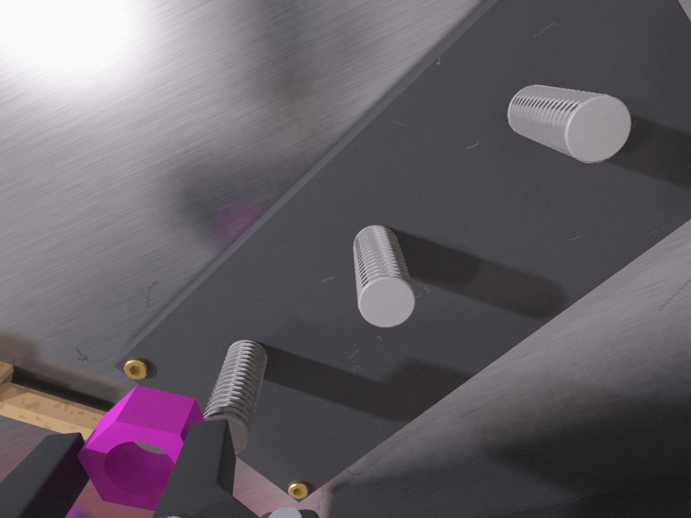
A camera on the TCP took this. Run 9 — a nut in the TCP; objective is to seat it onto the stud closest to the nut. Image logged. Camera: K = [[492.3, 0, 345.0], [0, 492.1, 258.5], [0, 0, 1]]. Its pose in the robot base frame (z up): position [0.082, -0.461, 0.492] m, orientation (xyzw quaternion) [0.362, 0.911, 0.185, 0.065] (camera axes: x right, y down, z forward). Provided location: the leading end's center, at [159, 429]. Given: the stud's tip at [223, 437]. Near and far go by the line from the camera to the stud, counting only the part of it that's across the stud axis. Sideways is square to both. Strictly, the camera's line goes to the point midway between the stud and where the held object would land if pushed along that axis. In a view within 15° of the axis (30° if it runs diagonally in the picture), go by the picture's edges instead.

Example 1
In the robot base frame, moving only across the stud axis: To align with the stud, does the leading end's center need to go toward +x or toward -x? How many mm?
0.8 mm +x

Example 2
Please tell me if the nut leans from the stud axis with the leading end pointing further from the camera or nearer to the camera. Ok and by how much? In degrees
0 degrees

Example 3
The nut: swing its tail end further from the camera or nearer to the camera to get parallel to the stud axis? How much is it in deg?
0 degrees

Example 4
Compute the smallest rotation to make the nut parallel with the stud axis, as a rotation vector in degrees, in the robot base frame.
[0, 0, 0]

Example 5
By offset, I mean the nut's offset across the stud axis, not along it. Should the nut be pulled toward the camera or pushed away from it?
pushed

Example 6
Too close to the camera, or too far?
Too close.

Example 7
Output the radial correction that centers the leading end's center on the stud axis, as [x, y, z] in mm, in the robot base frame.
[0.8, 14.7, 0.0]
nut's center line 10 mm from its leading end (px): [140, 468]
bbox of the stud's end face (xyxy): [197, 417, 248, 456]
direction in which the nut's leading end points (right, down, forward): [-0.01, -0.38, 0.93]
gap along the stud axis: 9.8 mm
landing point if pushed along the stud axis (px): [174, 397]
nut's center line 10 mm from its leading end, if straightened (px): [140, 468]
